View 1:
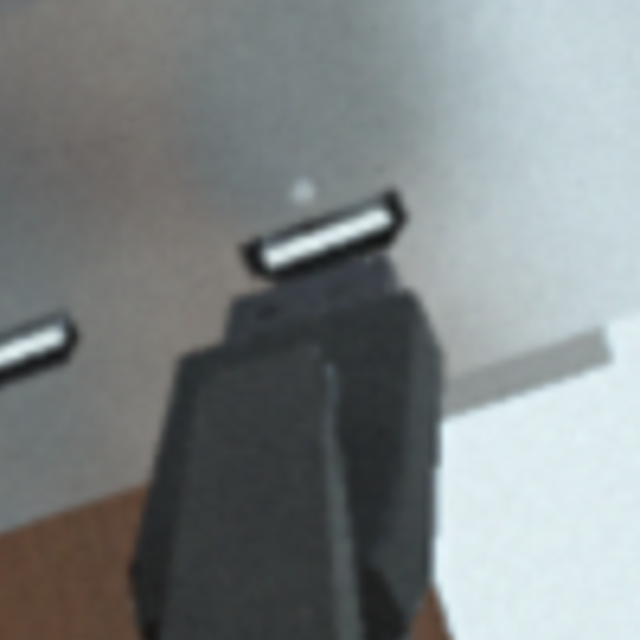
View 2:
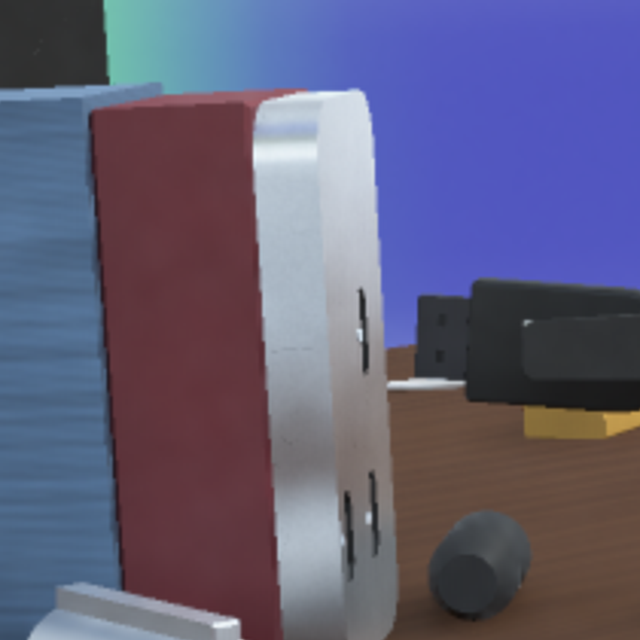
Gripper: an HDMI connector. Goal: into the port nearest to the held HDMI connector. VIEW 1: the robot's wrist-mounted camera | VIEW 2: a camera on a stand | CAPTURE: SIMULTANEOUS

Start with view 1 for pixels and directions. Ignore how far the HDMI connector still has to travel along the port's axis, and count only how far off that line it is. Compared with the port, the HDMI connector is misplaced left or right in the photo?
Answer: Left

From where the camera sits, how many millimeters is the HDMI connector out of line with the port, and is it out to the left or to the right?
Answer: 1 mm, to the left

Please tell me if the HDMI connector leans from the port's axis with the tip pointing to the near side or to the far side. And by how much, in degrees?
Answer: near side, 2°

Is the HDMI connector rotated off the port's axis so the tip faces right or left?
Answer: right
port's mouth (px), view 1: [326, 242]
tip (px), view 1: [318, 295]
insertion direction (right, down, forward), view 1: [0.00, -0.53, 0.85]
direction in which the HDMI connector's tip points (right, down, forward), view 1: [0.10, -0.57, 0.82]
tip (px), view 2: [418, 334]
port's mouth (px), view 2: [364, 331]
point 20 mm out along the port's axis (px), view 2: [480, 327]
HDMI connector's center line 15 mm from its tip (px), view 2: [506, 341]
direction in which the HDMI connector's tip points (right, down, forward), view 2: [-0.98, -0.08, 0.17]
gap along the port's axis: 9 mm
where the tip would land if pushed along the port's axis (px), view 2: [364, 336]
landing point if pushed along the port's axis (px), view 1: [316, 242]
